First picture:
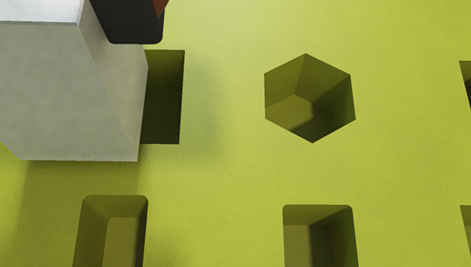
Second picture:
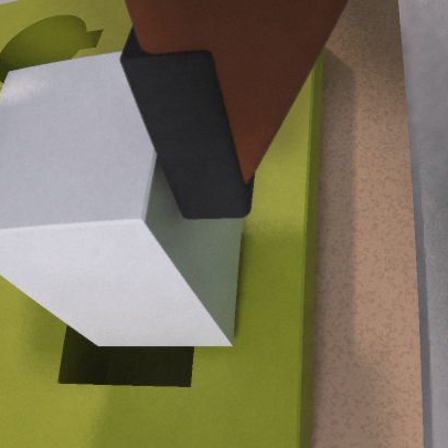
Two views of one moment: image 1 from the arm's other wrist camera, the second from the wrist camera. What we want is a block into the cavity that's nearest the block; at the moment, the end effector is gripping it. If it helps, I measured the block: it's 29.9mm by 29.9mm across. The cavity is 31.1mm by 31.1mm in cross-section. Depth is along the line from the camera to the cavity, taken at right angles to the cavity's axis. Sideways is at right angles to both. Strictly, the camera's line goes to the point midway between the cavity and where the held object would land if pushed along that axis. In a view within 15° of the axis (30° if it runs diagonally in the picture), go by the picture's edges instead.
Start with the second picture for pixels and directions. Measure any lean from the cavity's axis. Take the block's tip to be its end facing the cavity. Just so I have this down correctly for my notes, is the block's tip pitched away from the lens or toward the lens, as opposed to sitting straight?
Away
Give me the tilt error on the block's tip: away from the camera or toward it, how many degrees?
Away from the camera, 2°
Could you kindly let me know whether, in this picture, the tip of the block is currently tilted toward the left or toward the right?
The tip is tilted toward the right.
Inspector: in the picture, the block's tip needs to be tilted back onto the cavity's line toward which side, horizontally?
Left
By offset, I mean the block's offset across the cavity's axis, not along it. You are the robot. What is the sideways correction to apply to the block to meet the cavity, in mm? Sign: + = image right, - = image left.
-12 mm
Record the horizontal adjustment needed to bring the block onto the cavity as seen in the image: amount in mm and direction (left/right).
12 mm left
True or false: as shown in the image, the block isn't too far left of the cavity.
True
